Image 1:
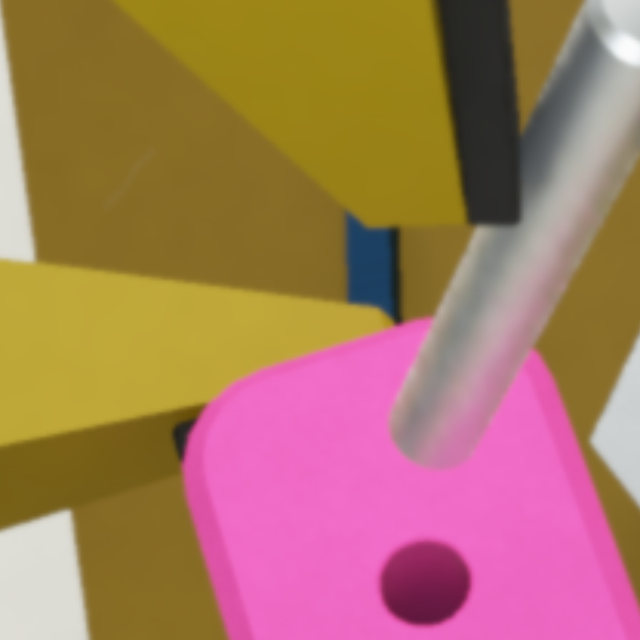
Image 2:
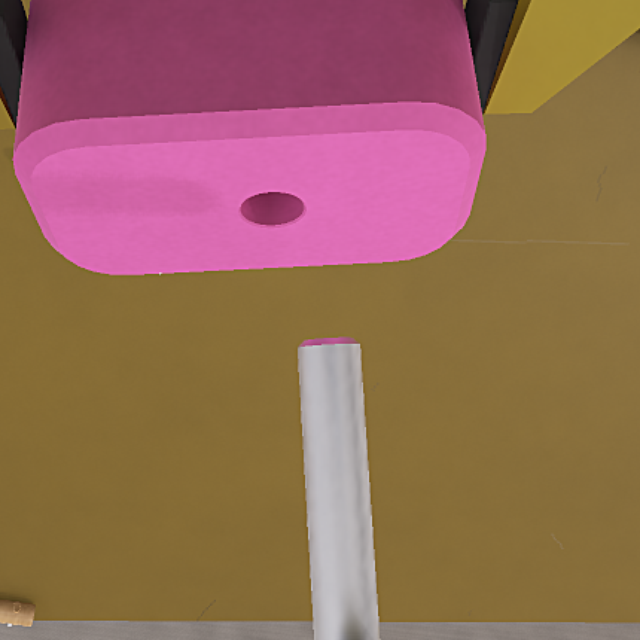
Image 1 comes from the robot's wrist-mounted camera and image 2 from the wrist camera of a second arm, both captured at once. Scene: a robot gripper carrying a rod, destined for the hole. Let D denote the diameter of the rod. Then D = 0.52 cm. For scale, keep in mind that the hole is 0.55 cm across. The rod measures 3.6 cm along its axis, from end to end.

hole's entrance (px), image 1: (425, 582)
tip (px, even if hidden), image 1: (430, 434)
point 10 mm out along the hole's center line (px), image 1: (407, 521)
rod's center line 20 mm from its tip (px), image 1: (535, 230)
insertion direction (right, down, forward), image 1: [0.00, 0.35, 0.94]
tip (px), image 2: (328, 339)
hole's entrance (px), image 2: (272, 210)
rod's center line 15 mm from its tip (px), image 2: (339, 524)
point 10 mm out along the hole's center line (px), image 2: (276, 314)
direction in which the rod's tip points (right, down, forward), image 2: [-0.05, -0.99, 0.15]
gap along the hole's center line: 11 mm
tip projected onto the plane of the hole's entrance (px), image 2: (320, 224)
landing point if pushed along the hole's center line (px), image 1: (448, 507)
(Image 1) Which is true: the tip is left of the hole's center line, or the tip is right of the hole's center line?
right
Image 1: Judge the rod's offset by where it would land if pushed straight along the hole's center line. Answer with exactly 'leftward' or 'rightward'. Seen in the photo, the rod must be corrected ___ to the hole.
leftward
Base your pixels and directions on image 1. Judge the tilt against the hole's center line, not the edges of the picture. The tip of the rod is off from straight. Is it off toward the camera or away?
toward
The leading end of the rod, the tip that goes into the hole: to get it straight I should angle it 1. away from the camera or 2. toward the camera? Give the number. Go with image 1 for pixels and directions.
1
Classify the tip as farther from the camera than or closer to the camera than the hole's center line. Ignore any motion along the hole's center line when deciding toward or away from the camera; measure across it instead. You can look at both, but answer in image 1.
farther
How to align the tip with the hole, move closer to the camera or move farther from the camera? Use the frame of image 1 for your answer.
closer
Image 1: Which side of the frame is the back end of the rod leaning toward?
Right
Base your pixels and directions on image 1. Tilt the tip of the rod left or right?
Right
